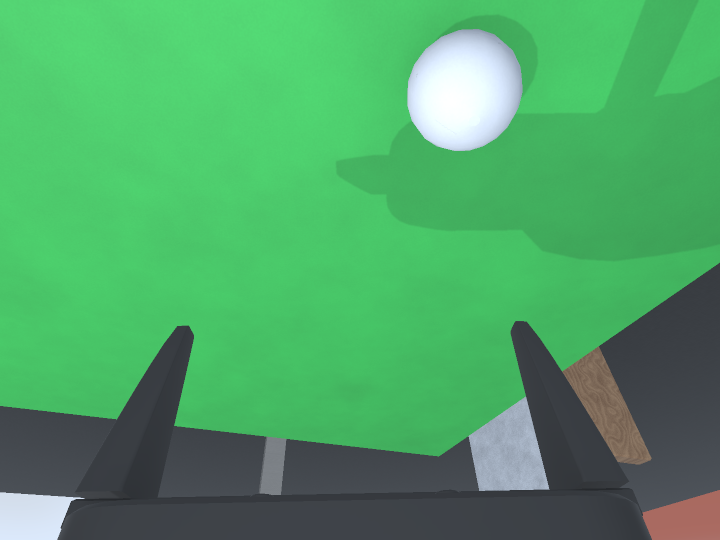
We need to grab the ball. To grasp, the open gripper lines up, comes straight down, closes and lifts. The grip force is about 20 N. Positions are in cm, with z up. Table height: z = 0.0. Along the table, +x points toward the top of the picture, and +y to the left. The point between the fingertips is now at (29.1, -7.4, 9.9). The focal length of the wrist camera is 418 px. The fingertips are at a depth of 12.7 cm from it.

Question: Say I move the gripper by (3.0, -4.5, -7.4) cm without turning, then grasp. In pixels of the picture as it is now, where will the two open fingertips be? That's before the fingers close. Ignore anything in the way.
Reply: (340, 116) and (600, 115)

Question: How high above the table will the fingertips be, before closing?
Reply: 2.4 cm

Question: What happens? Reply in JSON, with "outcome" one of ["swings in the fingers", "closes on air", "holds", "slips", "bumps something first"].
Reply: {"outcome": "holds"}
